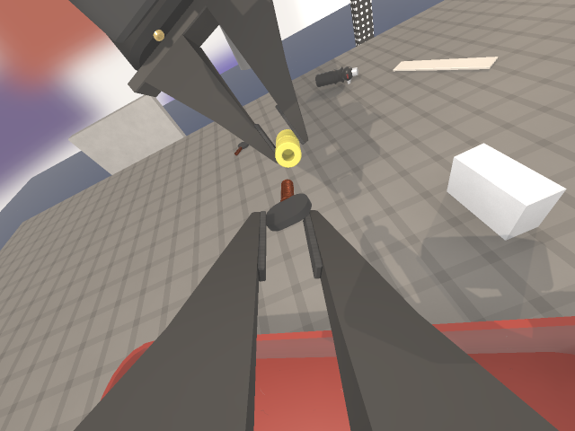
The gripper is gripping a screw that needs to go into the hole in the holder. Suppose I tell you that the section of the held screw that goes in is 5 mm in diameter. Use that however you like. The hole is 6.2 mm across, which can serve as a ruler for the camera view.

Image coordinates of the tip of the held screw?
(287, 184)
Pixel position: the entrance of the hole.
(288, 155)
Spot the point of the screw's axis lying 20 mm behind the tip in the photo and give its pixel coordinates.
(287, 214)
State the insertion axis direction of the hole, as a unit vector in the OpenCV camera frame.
[-0.02, -0.58, 0.81]
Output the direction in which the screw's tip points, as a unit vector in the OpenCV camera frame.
[0.00, -0.61, 0.80]
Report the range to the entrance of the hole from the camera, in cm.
11.9 cm
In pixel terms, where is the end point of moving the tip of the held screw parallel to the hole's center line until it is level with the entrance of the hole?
(285, 156)
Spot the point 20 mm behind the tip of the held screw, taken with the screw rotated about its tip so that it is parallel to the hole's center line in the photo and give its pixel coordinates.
(288, 213)
